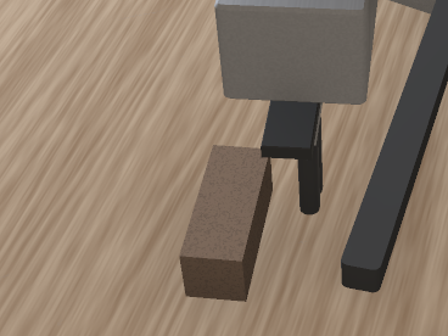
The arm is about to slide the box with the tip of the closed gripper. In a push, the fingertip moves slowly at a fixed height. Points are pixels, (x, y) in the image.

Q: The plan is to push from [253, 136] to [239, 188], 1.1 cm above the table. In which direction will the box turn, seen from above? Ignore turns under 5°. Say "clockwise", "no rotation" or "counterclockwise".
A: no rotation
